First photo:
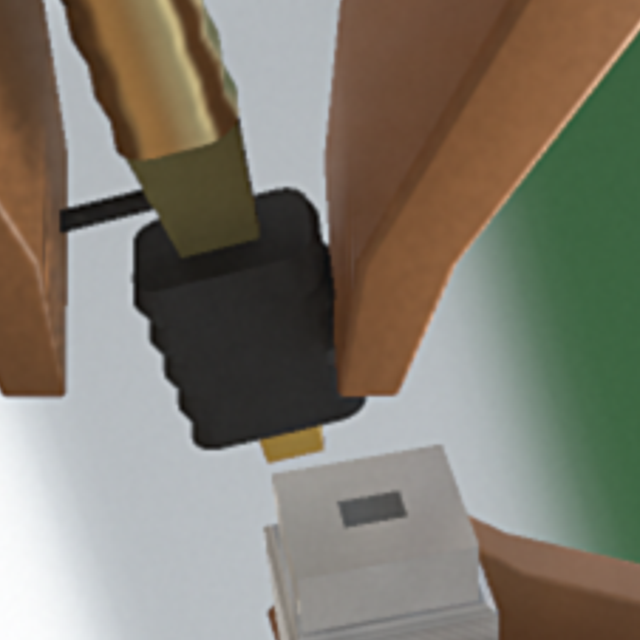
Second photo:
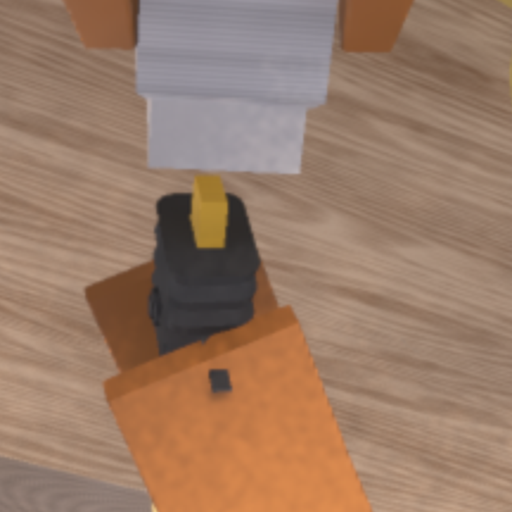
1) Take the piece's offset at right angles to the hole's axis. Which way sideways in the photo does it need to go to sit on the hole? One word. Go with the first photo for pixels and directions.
right
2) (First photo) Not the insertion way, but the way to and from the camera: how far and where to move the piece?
1 mm farther from the camera
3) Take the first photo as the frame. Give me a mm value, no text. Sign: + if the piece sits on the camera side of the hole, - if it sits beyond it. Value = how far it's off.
1
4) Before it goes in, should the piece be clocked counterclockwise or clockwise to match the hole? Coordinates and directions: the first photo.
counterclockwise
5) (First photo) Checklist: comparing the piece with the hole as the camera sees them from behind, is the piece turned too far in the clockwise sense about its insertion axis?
Yes
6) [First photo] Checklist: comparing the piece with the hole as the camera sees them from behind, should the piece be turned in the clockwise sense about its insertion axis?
No
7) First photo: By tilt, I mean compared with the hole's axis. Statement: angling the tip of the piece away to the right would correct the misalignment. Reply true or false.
false
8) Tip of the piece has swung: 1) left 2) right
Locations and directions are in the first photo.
2
